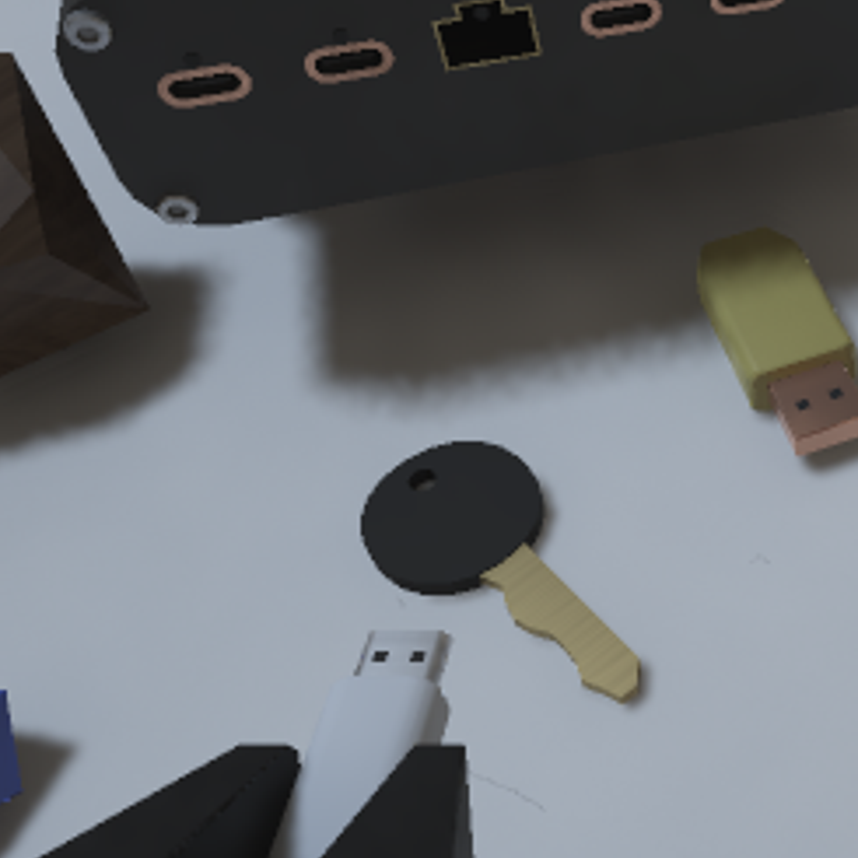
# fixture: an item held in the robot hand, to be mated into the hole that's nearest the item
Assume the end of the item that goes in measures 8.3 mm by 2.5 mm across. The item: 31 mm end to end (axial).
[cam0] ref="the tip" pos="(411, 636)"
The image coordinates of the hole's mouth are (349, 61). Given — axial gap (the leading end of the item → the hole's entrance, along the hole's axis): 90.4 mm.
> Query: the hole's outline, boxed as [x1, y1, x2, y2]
[314, 48, 384, 75]

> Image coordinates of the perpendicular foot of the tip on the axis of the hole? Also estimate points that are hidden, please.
(403, 609)

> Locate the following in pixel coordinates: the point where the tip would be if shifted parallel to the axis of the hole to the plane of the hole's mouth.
(356, 90)

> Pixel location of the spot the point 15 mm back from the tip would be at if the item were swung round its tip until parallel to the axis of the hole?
(425, 771)

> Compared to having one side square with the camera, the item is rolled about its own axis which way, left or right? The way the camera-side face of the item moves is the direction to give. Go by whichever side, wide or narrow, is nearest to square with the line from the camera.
Left

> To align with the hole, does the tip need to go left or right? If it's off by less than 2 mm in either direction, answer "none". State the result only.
none

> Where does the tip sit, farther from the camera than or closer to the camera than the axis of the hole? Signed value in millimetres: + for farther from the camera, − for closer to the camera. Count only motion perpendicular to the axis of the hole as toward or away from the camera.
4.8

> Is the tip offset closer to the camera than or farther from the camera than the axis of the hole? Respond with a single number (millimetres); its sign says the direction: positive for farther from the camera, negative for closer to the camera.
4.8

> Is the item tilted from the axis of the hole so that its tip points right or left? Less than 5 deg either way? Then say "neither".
Right

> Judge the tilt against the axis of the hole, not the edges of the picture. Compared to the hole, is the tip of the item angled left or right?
Right.
